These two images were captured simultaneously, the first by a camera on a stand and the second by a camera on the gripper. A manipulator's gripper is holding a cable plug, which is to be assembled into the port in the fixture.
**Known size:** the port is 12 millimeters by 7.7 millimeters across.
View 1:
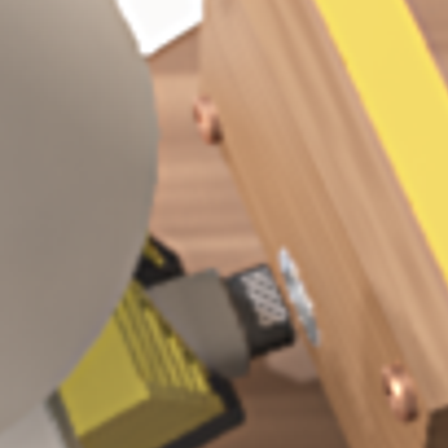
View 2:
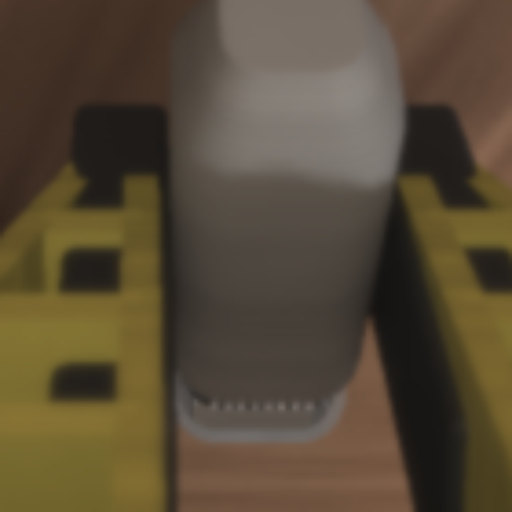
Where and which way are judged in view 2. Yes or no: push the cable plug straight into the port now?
Yes. It's lined up and straight, so guide it straight in.
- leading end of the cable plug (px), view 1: [280, 303]
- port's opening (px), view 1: [299, 298]
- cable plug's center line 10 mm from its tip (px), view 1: [209, 328]
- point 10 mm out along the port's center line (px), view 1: [228, 322]
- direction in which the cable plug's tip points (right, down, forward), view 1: [0.94, -0.30, 0.17]
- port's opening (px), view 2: [254, 378]
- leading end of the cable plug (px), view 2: [258, 361]
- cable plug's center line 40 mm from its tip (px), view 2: [289, 35]
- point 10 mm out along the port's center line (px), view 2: [261, 313]
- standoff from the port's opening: 2.6 mm
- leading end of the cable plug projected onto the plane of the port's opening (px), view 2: [256, 378]
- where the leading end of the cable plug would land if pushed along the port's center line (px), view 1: [299, 297]
